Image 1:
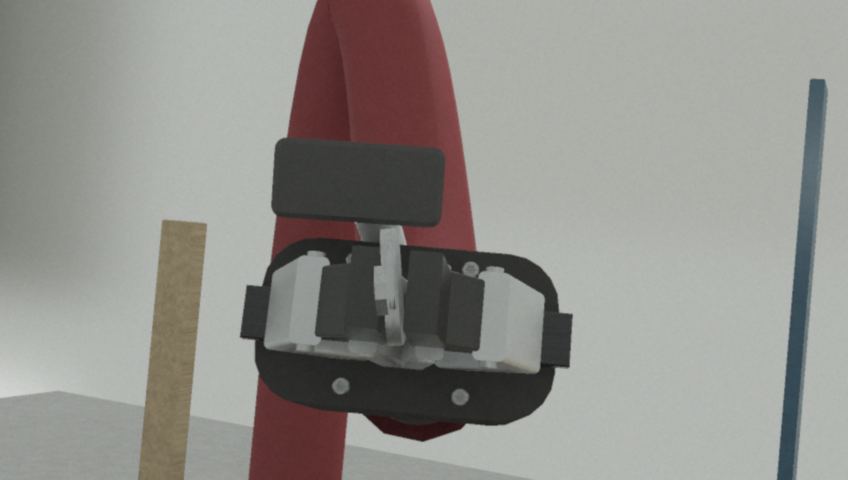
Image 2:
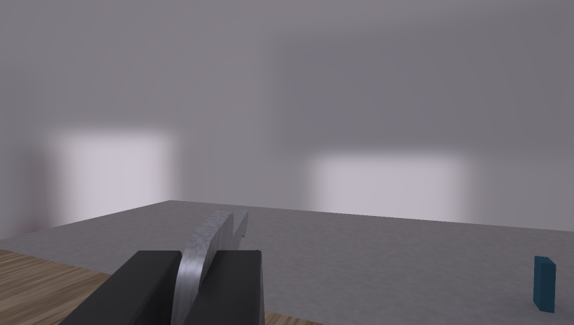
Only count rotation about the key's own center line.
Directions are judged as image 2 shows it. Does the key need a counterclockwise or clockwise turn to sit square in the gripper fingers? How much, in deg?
counterclockwise, 8.9°
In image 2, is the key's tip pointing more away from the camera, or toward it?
away
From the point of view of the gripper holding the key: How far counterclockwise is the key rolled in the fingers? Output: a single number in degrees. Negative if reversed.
-8.9
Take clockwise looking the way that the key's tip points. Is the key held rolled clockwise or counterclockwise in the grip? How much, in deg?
clockwise, 8.9°
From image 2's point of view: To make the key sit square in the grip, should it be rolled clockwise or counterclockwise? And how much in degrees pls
counterclockwise, 8.9°
